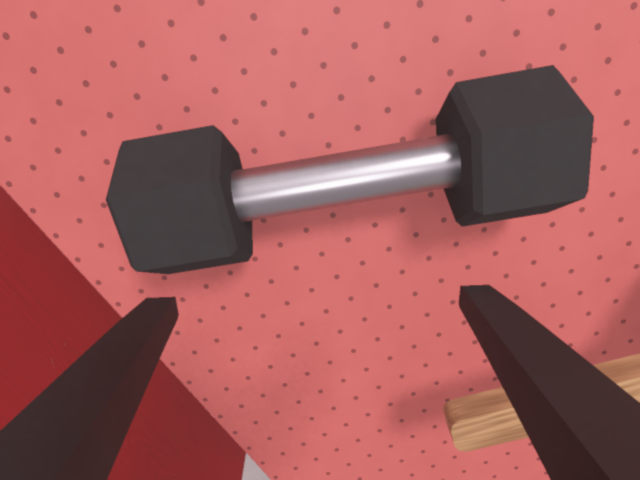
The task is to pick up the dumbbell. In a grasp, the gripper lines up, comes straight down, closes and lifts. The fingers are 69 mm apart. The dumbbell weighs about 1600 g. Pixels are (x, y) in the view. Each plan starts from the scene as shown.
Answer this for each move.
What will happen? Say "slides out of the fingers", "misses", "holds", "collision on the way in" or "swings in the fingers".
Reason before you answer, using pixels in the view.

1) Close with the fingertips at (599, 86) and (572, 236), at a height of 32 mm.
Way in: clear.
Between the pads: nothing. They close 7 mm to the side of it.
Answer: misses

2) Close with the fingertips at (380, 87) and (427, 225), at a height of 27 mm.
Way in: clear.
The fingers overlap it by 14 mm from their tips.
Width at the pads: 25 mm
Once gripped, the pads press on it about 10° from head-on.
Weight: about 1600 g
Center of mass: (344, 178), 30 mm horizontally from the middle of where it's gripped
That's more twist than the pads can resist.
Answer: swings in the fingers
